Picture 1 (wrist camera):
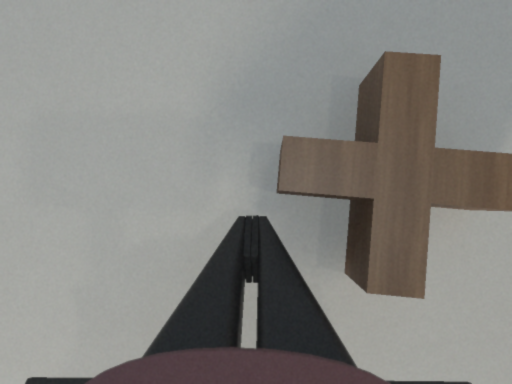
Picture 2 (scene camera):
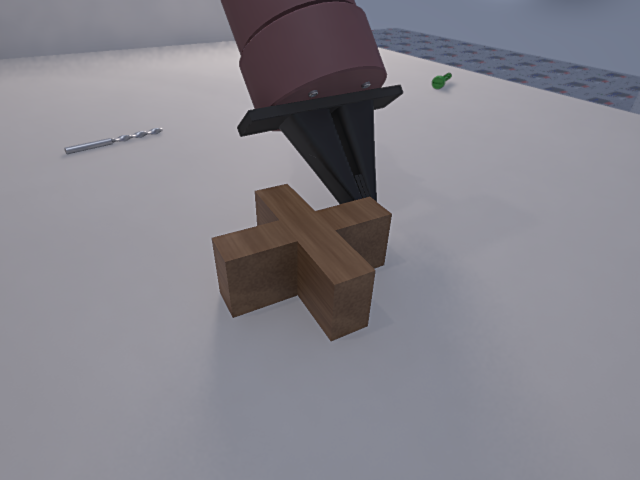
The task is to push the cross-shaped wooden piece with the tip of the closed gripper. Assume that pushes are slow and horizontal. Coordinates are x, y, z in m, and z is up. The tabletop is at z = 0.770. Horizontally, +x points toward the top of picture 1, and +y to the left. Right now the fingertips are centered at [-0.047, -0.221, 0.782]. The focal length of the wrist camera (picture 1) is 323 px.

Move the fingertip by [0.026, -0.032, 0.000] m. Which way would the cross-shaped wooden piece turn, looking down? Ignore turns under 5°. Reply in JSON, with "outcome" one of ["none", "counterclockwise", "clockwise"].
{"outcome": "clockwise"}
